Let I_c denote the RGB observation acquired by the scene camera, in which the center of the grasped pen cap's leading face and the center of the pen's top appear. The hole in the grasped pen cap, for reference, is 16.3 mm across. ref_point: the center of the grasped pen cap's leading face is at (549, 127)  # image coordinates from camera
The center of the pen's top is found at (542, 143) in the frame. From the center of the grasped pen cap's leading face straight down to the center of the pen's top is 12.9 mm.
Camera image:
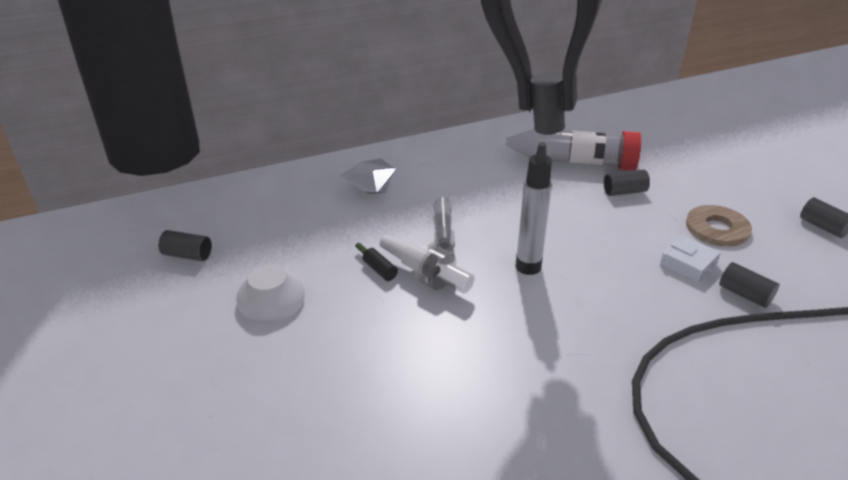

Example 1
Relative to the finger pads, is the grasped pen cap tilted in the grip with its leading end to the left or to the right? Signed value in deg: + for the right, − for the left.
0
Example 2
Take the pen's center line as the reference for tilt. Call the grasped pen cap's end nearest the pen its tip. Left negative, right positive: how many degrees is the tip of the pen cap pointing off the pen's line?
9°
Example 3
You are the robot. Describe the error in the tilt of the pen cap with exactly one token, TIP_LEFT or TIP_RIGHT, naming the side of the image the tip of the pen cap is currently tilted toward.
TIP_RIGHT
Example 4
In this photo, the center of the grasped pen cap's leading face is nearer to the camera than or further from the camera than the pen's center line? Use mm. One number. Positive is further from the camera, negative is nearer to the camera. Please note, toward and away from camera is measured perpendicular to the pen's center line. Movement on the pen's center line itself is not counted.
-3.2
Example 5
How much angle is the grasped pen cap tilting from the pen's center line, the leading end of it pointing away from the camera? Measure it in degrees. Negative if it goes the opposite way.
0
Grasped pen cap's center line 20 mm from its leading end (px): (547, 96)
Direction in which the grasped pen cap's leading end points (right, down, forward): [0.16, 0.80, 0.58]
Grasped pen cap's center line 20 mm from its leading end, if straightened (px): (553, 96)
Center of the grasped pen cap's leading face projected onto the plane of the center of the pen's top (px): (547, 147)
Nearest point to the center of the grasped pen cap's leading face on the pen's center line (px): (544, 124)
